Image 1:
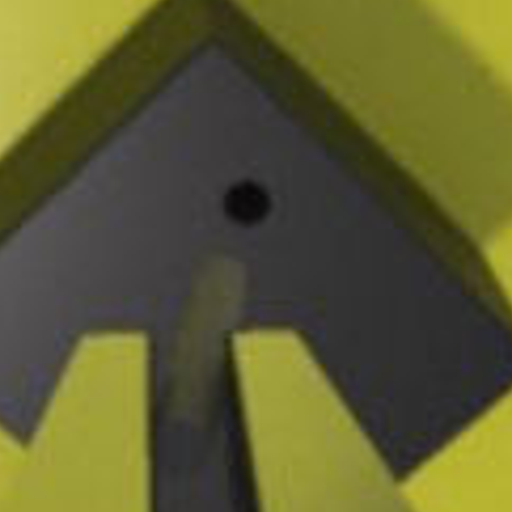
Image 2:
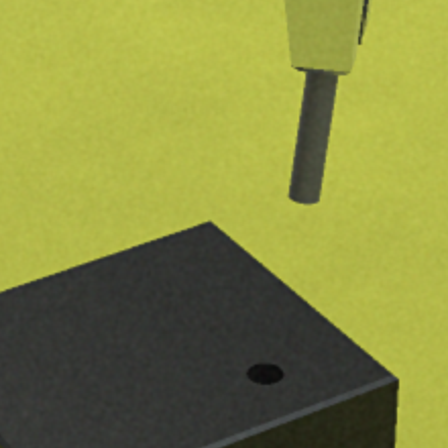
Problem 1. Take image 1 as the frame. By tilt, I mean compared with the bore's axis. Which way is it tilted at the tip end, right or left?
right
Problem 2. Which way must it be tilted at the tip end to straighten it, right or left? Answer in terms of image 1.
left
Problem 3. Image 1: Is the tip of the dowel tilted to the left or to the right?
The tip is tilted to the right.
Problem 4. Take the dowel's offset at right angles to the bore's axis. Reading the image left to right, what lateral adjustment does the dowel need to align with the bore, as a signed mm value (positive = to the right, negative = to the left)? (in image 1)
+4 mm
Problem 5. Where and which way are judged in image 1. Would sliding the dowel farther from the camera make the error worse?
No
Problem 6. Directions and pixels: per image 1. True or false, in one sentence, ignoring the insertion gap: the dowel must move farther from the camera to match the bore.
True, it must move farther from the camera.
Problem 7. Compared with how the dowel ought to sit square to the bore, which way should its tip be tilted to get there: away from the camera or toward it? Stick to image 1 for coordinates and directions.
Toward it
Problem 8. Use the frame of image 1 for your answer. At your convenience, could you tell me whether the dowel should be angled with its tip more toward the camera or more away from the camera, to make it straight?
Toward
